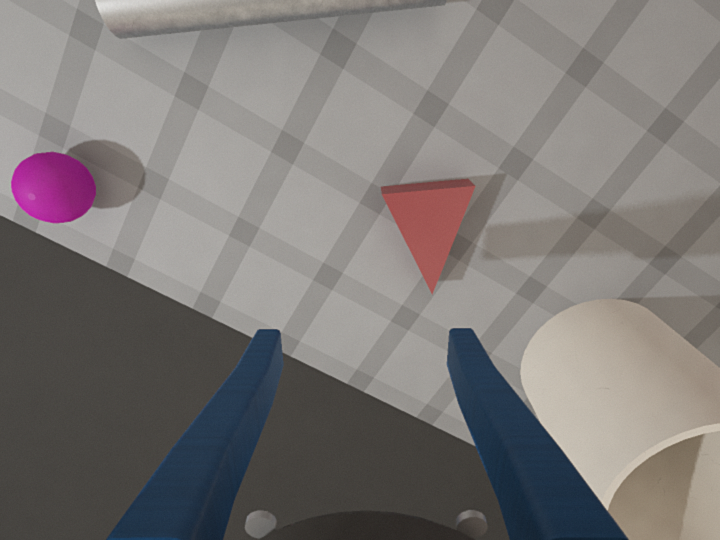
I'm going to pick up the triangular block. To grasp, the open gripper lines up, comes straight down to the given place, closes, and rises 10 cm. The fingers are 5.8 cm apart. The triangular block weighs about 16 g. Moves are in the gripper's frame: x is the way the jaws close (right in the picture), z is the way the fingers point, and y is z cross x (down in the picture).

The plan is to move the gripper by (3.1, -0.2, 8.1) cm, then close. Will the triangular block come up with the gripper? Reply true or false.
true

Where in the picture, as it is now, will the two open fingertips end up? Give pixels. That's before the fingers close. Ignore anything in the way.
(367, 259) and (481, 258)

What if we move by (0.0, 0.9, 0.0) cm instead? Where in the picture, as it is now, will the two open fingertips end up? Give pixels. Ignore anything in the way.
(284, 371) and (446, 370)

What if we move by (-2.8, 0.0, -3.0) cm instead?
(170, 405) and (369, 404)

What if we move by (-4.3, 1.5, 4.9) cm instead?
(209, 319) and (334, 319)

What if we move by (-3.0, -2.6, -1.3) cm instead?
(169, 299) and (360, 298)
